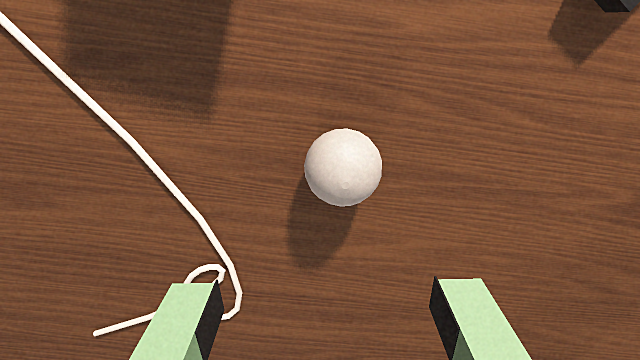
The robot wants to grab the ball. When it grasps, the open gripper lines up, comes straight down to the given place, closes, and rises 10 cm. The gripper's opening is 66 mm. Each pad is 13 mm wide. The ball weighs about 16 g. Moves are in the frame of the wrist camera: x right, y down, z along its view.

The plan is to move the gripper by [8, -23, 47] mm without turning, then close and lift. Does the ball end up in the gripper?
No.
